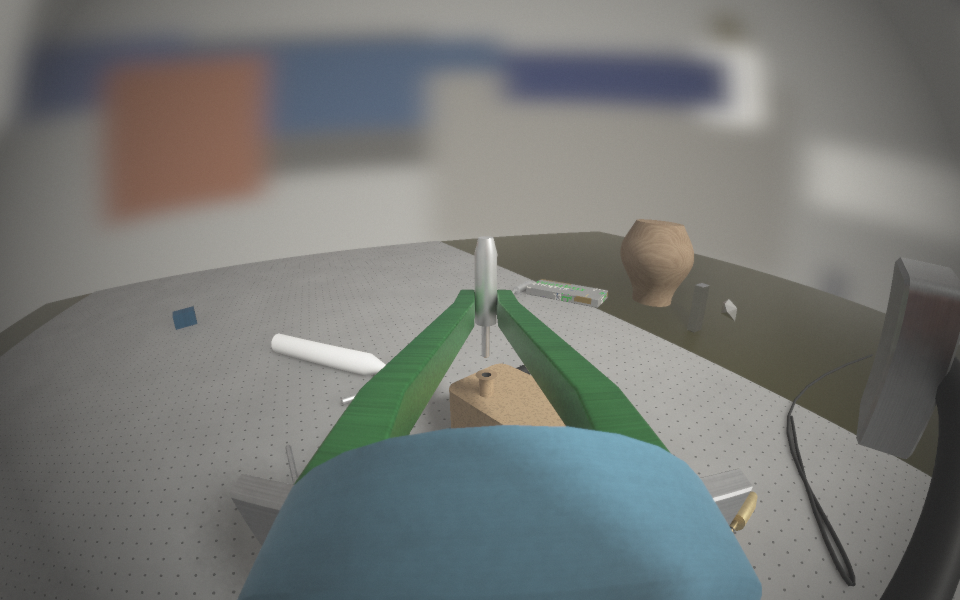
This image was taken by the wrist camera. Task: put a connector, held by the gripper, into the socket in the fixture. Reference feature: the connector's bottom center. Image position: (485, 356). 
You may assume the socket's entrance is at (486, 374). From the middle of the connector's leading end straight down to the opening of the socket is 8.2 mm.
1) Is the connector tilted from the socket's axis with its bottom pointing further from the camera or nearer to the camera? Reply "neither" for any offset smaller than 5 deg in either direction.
neither

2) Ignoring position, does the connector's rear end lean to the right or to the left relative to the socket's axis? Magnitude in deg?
left, 0.1 deg

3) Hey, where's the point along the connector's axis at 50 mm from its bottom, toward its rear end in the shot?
(485, 253)

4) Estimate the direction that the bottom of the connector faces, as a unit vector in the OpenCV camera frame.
[0.00, 0.94, 0.33]

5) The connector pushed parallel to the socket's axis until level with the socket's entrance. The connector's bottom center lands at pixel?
(485, 371)

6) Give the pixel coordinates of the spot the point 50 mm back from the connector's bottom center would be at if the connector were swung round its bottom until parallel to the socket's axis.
(486, 253)
